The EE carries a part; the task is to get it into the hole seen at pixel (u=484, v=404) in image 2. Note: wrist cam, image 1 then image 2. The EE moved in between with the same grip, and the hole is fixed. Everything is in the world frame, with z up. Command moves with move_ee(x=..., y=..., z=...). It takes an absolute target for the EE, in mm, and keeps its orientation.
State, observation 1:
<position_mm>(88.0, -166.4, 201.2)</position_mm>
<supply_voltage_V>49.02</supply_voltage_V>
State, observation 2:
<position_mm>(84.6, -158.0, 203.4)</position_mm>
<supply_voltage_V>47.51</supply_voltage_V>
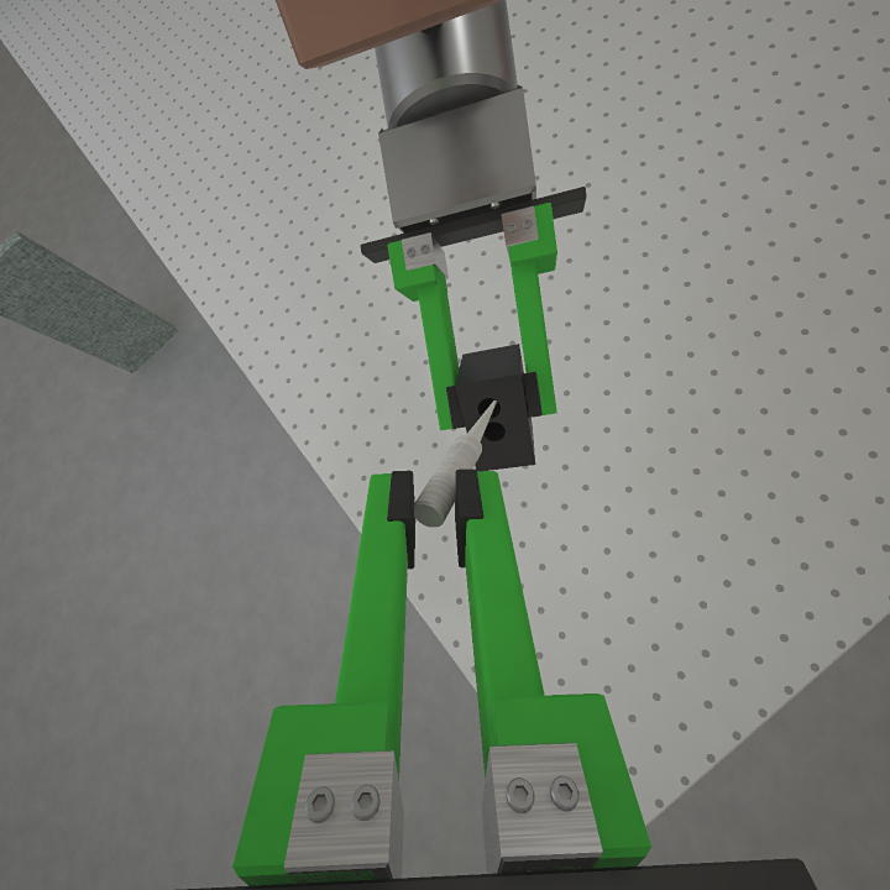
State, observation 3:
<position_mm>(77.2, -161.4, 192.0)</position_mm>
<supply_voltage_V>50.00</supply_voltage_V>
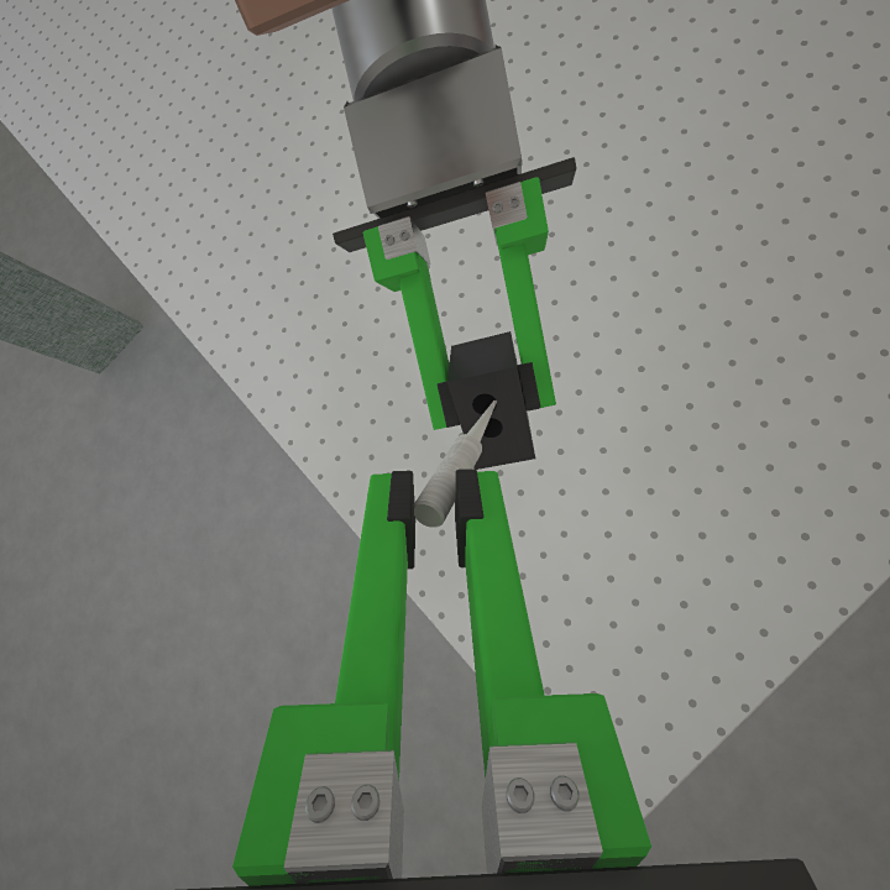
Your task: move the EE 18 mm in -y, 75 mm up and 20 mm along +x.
move_ee(x=97.2, y=-179.4, z=267.0)
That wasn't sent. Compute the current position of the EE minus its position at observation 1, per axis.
(-10.8, 5.0, -9.2)
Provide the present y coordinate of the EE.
-161.4
